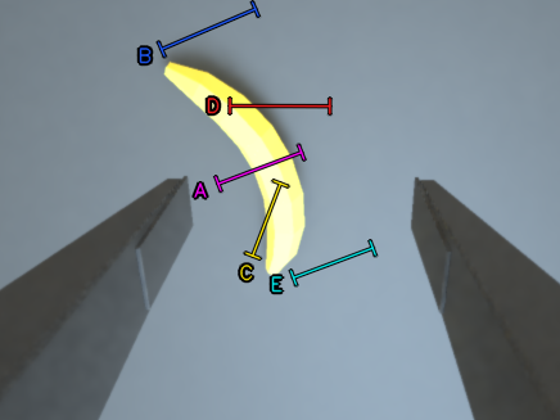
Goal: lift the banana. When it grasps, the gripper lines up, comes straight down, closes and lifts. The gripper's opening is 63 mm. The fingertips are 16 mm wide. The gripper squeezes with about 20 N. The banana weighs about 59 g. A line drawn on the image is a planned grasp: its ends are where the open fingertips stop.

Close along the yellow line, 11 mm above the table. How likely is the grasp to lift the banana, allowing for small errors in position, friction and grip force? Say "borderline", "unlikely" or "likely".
unlikely
